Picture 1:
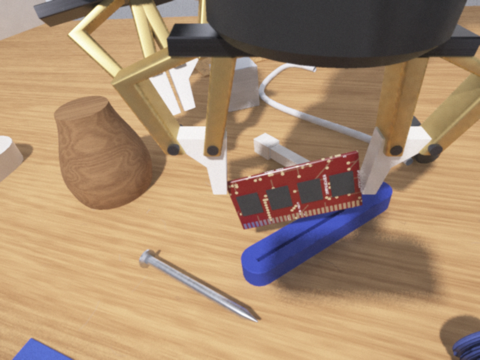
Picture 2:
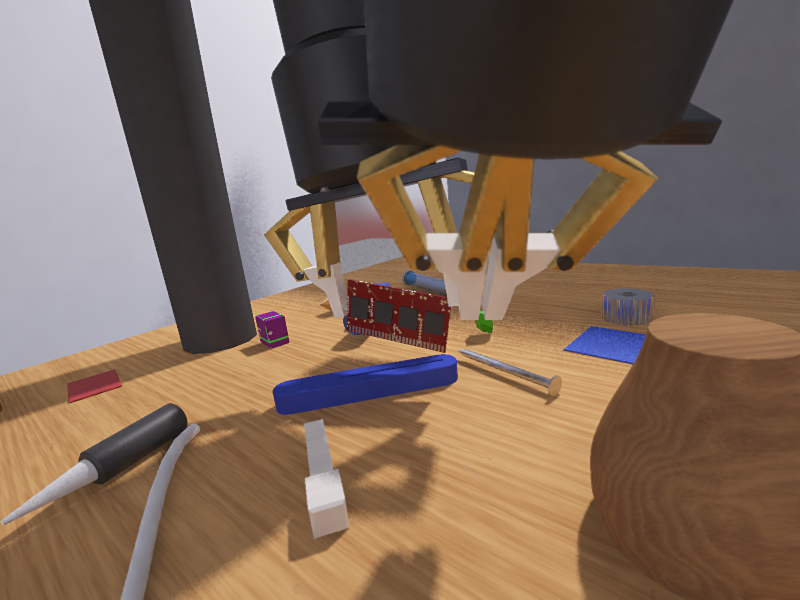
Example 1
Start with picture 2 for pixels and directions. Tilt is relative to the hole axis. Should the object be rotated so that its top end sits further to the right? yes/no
no

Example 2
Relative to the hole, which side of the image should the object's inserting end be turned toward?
Right

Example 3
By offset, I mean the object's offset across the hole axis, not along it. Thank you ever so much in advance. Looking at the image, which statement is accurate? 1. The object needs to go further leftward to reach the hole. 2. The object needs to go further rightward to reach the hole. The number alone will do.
1

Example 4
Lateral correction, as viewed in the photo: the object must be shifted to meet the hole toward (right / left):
Left

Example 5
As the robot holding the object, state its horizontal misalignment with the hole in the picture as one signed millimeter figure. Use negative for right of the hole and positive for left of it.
-3.2 mm

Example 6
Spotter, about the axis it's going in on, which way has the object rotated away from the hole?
Clockwise

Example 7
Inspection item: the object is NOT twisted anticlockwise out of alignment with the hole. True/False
True

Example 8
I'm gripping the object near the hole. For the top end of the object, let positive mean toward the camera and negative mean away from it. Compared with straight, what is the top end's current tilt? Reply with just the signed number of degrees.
7

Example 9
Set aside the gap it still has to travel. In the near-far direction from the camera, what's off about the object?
It's too far from the camera.

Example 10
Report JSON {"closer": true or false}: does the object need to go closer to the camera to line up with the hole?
{"closer": true}

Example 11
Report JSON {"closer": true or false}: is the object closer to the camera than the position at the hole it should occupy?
{"closer": false}
